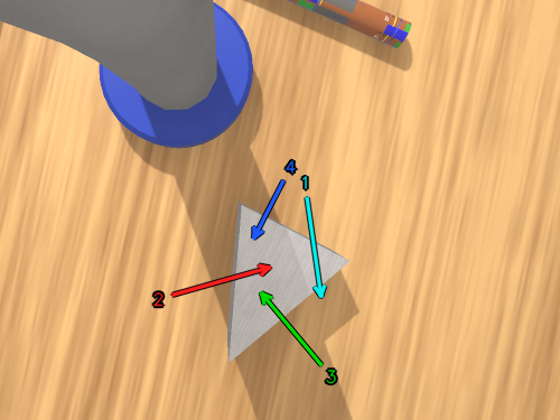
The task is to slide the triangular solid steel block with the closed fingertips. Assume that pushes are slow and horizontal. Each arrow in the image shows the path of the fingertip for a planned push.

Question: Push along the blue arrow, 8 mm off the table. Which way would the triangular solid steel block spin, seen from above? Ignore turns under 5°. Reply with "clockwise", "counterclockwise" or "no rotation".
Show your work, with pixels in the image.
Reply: The push goes from (283, 181) to (254, 237).
In the image, it goes mostly down.
The center of mass is at (269, 269). Projected to the push's height, it's at (267, 265).
The push's line passes left of the center of mass.
Pushing down, left of the center of mass, turns it counterclockwise.
Answer: counterclockwise
